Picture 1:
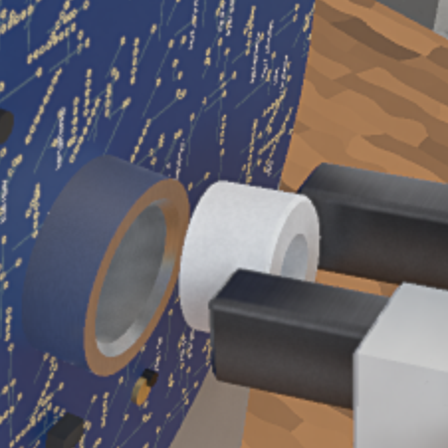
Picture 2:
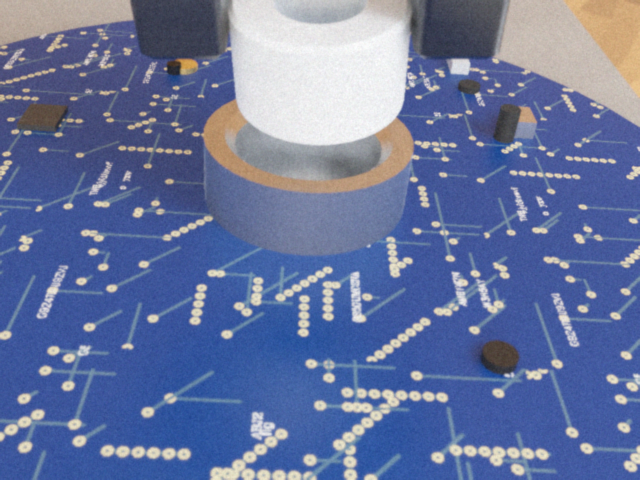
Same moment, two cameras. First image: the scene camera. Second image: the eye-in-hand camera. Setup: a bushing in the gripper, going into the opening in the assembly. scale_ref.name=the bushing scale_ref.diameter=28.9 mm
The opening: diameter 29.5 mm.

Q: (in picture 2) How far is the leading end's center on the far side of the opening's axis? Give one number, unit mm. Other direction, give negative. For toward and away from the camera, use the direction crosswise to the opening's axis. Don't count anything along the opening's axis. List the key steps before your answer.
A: Picture 2: leading end at [319, 92], opening at [309, 134]
Picture 1: leading end at [210, 255], opening at [138, 278]
Let g be the gap along the axis, d the offset away from picture 2's camera, and s the offset to the right in picture 2
s ≈ 1.4 mm
In picture 2 it looks 7.5 mm out along the axis: 0.88 g + 0.48 d = 7.5
In picture 1 it looks -9.2 mm across the axis (down is positive): 0.8 d + 0.6 s = -9.2
Solving: g = 15.4 mm, d = -12.5 mm
Answer: -12.5
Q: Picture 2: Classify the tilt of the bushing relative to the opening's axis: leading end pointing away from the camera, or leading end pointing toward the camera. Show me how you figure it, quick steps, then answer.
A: Leading end at [319, 92]
10 mm back along its center line: [319, 40]
If it were straight, that would be at [324, 36]
The difference has a component of 3.7 px toward the camera
At about 2.33 px/mm, that's 3.7 / 2.33 = 1.6 mm
Its tail end leans asin(1.6 / 10) = 9° that way, so its leading end points away from the camera
Answer: away
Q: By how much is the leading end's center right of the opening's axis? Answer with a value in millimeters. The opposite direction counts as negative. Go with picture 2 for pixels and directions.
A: 1.4
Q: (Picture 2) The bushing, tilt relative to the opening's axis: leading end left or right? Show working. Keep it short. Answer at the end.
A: Leading end at [319, 92]
10 mm back along its center line: [319, 40]
If it were straight, that would be at [324, 36]
The difference has a component of 4.1 px left
At about 6.11 px/mm, that's 4.1 / 6.11 = 0.7 mm
Its tail end leans asin(0.7 / 10) = 4° that way, so its leading end points right
Answer: right
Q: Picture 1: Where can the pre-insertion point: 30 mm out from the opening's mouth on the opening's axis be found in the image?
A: [272, 332]
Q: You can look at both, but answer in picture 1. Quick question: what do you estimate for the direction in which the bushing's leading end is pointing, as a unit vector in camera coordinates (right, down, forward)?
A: [-0.92, -0.21, 0.33]
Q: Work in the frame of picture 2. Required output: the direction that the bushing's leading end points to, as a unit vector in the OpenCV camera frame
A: [0.00, 0.69, 0.72]
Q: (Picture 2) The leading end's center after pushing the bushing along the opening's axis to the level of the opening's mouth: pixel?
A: [313, 168]
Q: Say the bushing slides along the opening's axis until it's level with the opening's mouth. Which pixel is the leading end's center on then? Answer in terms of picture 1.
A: [141, 228]
